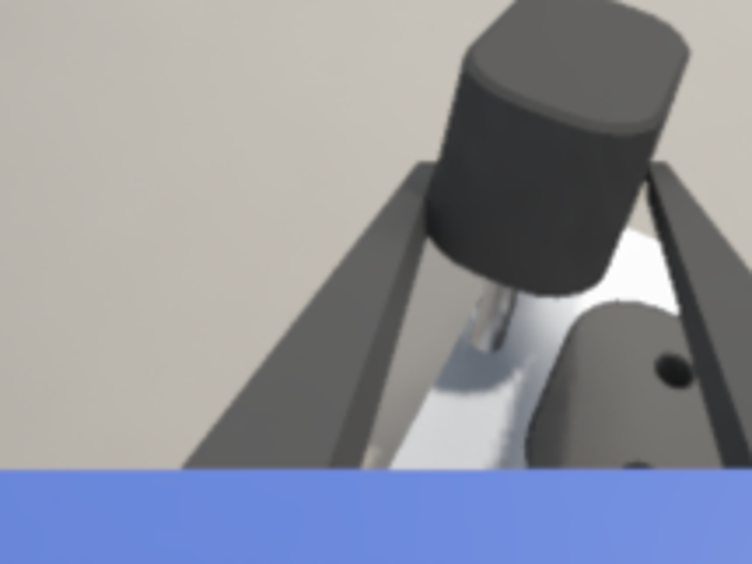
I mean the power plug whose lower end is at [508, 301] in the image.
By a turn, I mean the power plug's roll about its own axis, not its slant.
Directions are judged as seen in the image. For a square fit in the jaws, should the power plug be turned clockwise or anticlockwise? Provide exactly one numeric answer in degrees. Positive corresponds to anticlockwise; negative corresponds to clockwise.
16.2
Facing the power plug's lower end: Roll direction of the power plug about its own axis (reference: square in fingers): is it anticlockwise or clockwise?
Anticlockwise
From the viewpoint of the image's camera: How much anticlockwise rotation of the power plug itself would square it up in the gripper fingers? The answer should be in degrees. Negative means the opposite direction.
16.2
